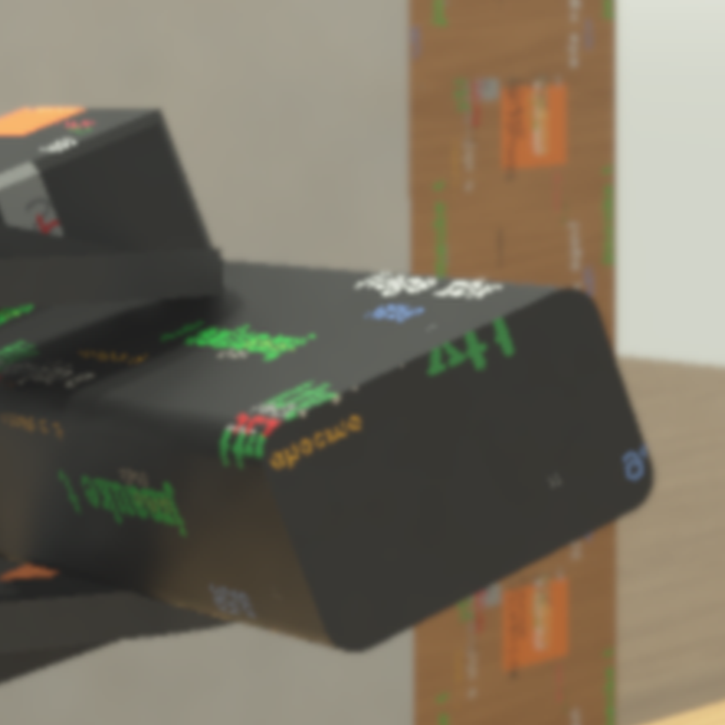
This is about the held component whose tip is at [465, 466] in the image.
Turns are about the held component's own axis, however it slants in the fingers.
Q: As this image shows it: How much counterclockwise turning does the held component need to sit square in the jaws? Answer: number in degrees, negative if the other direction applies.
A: -20
